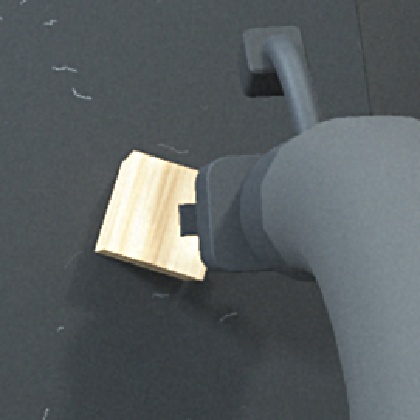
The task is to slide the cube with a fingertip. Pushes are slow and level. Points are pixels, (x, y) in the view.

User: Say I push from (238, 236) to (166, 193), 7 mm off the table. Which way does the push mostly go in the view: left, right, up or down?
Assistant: left

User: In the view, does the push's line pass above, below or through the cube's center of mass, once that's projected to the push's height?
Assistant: Above it

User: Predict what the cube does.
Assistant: It slides, and turns counterclockwise by about 40° (seen from above).
